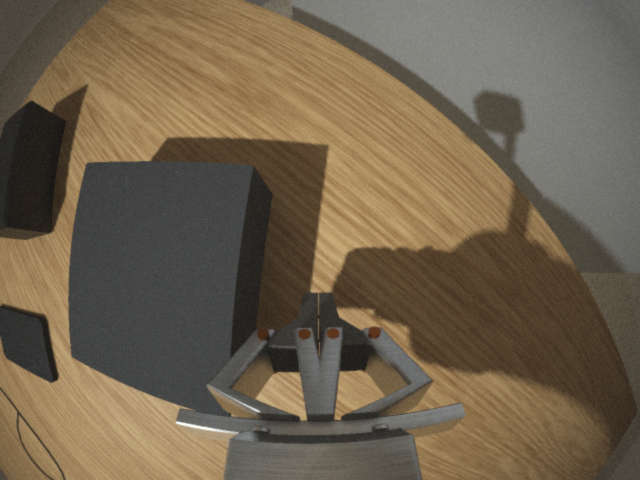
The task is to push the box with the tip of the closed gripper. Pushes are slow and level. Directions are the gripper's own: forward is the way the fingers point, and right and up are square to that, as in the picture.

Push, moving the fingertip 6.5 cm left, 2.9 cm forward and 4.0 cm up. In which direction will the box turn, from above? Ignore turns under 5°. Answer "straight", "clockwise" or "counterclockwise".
counterclockwise

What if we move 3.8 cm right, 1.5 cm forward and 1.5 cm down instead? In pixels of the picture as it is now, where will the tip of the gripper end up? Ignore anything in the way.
(388, 304)

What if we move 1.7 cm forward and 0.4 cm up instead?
(317, 277)
